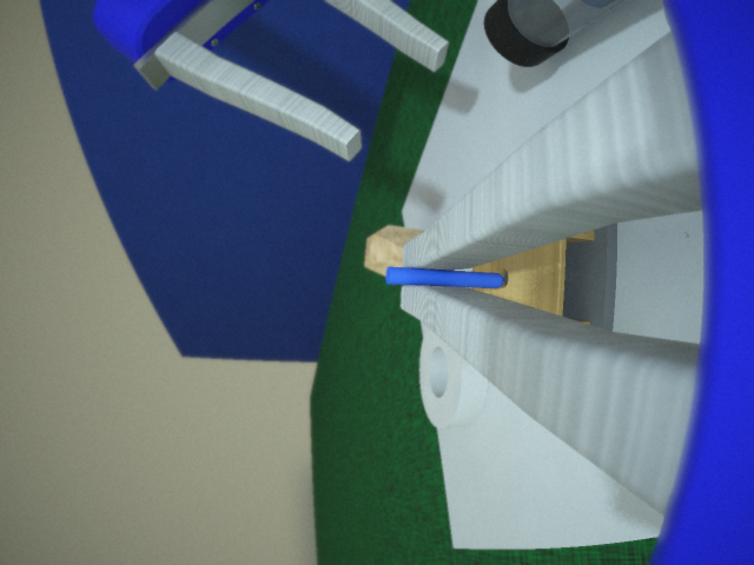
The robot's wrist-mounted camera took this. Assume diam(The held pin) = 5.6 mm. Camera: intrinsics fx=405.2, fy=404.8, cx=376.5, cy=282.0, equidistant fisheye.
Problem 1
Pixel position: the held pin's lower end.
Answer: [502, 281]
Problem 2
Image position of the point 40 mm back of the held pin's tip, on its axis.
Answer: [394, 275]
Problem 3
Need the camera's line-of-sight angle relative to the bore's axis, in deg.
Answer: 60 degrees
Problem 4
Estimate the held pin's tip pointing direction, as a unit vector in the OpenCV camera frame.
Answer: [0.98, 0.04, 0.22]
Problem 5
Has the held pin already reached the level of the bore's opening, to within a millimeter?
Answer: Yes
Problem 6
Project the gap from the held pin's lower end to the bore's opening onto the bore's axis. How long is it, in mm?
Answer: 0.1 mm
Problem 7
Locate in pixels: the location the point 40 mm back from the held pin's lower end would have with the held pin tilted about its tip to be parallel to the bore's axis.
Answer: [394, 275]
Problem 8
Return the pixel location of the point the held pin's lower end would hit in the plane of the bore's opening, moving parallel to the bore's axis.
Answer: [503, 281]
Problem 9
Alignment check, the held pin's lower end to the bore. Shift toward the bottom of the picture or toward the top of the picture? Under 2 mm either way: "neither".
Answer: neither
